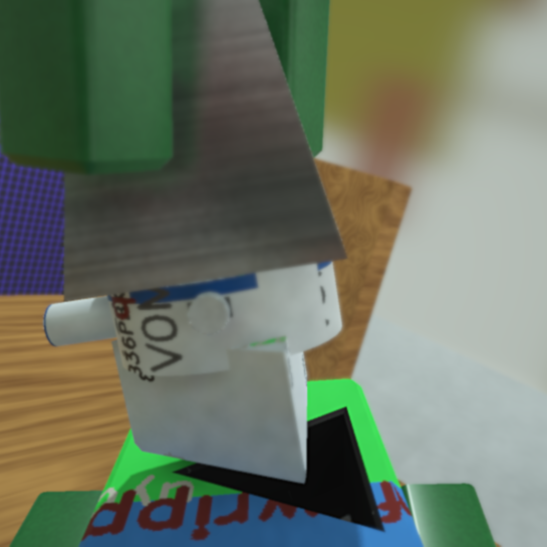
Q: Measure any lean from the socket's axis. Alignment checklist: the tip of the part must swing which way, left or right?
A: left
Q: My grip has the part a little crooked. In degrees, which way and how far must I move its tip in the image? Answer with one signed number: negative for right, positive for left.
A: 7°
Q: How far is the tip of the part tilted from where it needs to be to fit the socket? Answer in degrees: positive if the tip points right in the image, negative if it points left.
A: +7°
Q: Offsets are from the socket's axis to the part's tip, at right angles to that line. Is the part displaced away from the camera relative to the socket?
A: Yes
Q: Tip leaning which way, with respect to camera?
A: Toward the camera.
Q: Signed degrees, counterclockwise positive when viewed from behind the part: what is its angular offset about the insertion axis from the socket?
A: -5
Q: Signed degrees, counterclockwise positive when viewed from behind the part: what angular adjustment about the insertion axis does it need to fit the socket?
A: +5
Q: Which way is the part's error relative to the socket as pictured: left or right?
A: Left
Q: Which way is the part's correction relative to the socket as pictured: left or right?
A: Right
